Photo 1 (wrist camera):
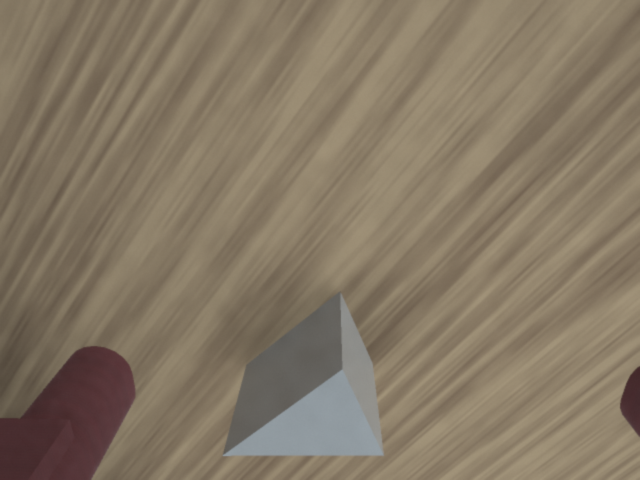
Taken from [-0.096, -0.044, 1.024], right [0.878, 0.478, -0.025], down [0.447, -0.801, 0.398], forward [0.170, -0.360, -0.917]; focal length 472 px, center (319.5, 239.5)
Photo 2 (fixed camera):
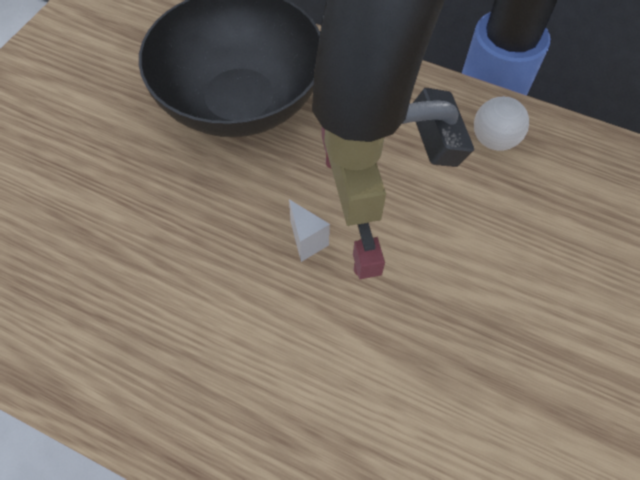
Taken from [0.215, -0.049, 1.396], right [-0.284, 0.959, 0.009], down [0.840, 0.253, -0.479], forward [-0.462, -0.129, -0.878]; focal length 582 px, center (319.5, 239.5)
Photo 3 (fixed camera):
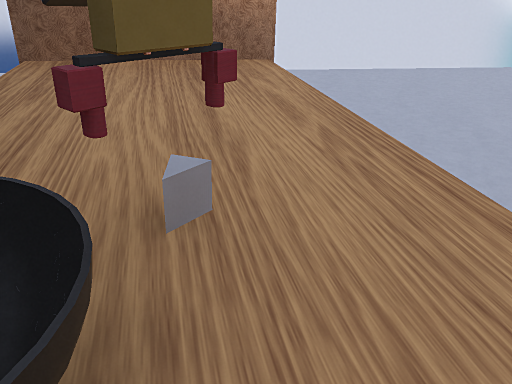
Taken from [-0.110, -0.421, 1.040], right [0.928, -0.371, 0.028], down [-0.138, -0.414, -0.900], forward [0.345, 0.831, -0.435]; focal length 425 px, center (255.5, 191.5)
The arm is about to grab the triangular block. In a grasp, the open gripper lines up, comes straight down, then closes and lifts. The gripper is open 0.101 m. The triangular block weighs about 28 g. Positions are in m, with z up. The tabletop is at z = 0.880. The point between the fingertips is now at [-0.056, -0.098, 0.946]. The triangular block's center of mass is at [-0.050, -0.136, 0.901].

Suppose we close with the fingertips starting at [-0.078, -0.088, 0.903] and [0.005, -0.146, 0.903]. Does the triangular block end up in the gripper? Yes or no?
No
